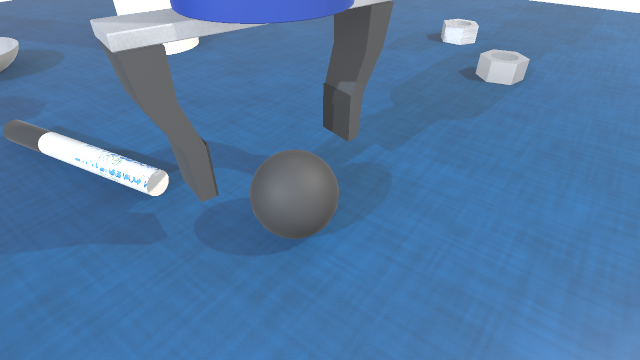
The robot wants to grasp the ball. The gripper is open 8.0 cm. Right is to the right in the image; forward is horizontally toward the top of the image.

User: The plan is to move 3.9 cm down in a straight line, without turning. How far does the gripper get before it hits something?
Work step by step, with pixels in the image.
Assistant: Path of the gripper's tip: (277, 156) to (282, 210)
Height above the table: 2.9 cm to -0.9 cm
After 3.0 cm, a finger hits the table at (324, 166).
Answer: About 3.0 cm
